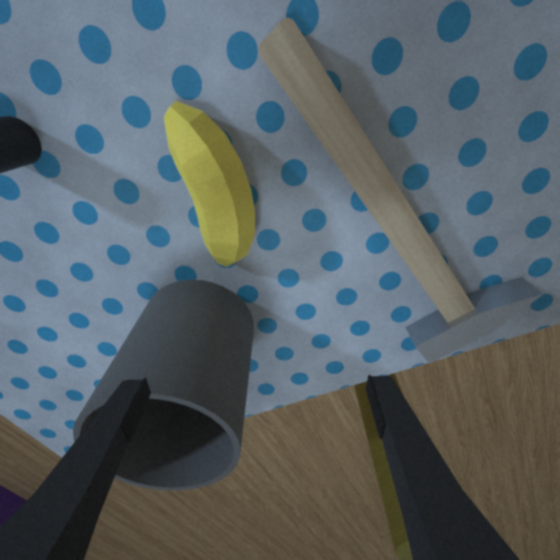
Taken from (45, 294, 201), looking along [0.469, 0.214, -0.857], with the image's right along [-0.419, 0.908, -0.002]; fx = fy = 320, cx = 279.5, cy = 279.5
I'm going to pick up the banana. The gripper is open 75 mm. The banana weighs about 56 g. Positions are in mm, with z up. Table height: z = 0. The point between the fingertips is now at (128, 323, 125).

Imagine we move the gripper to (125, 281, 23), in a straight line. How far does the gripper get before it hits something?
All the way
